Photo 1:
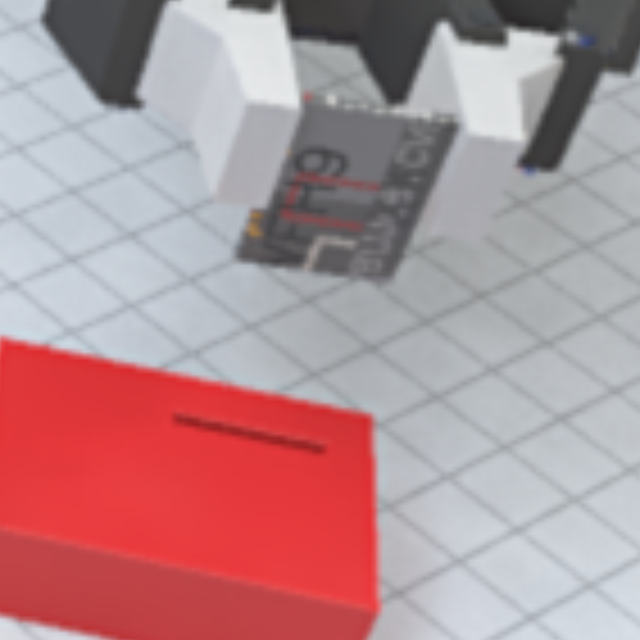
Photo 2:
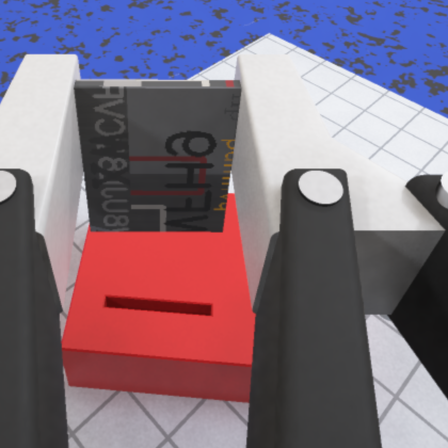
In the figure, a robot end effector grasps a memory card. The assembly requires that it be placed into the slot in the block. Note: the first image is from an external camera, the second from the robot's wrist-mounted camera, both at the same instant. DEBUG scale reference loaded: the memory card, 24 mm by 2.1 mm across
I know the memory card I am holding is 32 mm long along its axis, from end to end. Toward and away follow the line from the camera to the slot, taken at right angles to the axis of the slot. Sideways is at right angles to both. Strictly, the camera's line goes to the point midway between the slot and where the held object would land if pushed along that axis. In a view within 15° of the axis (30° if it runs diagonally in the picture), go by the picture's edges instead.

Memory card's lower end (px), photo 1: (311, 269)
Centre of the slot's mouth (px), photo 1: (250, 433)
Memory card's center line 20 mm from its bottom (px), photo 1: (352, 169)
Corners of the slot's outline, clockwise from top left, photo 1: (174, 411), (327, 444), (327, 454), (174, 421)
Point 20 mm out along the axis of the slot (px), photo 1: (288, 339)
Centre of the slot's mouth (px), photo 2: (157, 305)
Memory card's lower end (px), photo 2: (156, 228)
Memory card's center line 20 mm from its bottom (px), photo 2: (157, 145)
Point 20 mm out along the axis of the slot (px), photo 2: (158, 253)
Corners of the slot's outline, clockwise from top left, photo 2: (105, 295), (211, 304), (211, 315), (103, 306)
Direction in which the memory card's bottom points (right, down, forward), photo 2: [-0.01, 0.79, 0.62]
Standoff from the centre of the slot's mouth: 32.1 mm
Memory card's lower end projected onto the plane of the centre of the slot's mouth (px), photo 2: (156, 317)
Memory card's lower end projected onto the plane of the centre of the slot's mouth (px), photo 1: (251, 421)
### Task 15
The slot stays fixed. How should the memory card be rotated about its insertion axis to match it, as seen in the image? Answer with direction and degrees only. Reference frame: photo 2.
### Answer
clockwise 5 degrees
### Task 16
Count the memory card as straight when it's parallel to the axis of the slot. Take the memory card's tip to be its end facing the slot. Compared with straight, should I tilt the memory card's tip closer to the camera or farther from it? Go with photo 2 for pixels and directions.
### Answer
Farther from the camera.
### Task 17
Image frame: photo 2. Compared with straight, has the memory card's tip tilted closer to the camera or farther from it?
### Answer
Closer to the camera.
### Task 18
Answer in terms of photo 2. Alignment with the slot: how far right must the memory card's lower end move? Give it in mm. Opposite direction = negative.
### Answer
+0.3
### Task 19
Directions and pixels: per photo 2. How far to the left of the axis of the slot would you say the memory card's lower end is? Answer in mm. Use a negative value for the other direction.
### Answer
+0.3
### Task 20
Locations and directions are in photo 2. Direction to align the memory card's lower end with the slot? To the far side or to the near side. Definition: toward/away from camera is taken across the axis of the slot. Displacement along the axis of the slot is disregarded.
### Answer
Far side
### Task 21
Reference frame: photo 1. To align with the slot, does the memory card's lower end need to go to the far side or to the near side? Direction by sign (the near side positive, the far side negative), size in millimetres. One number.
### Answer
+2.9
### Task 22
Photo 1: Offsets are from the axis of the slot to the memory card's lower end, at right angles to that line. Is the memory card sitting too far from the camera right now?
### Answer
Yes
